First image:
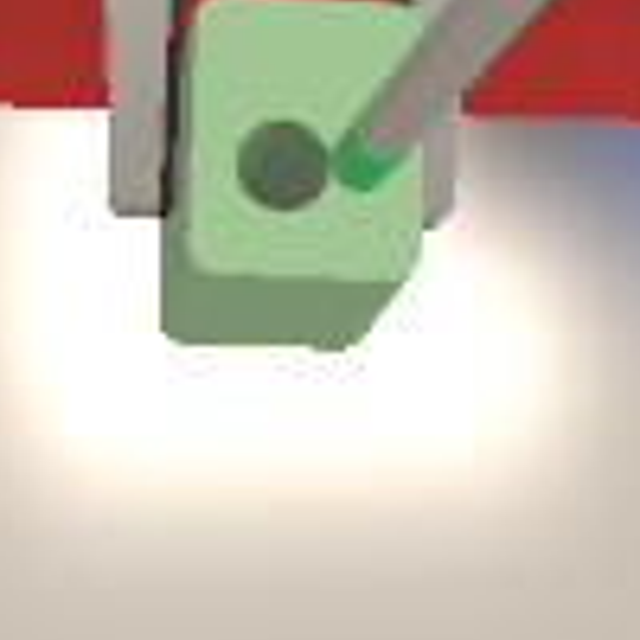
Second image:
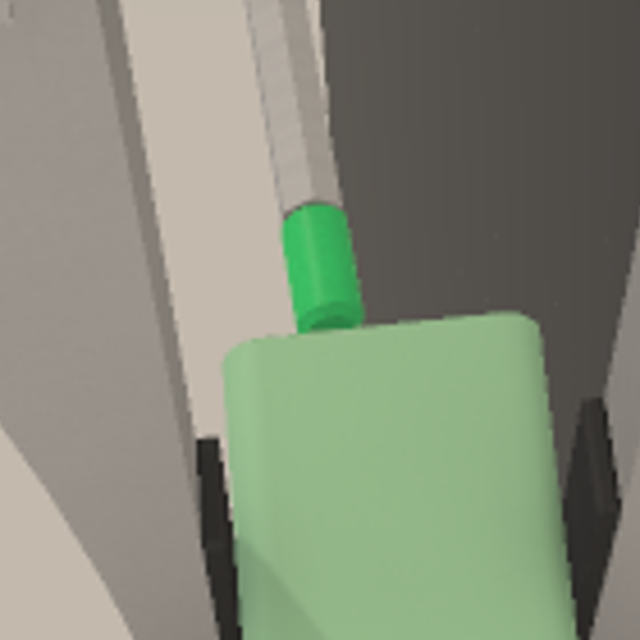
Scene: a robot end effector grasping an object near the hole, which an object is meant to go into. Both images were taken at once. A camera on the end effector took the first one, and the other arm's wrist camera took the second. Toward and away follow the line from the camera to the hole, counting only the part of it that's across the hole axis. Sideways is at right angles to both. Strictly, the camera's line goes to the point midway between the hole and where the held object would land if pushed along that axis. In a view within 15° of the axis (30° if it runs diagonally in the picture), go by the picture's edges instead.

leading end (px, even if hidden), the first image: (357, 164)
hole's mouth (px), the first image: (283, 165)
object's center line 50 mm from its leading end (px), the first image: (480, 20)
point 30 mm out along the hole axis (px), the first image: (320, 87)
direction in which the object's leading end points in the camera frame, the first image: [-0.32, 0.34, 0.88]
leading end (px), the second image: (331, 330)
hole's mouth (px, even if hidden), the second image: (408, 445)
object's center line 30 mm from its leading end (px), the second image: (290, 89)
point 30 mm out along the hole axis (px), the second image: (382, 185)
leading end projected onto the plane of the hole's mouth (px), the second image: (344, 473)
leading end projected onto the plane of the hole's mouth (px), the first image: (335, 203)
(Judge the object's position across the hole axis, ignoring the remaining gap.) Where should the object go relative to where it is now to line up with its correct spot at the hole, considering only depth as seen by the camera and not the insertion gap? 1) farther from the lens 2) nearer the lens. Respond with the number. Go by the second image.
2
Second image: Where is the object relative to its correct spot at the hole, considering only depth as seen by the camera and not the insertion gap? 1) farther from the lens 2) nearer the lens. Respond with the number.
1
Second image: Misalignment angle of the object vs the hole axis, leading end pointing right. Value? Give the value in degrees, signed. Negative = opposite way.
4
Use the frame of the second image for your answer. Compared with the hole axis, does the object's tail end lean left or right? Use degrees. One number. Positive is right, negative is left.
-4
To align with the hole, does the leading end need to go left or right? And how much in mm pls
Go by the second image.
right, 6.7 mm
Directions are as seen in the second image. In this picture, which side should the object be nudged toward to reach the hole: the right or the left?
It should be nudged toward the right.
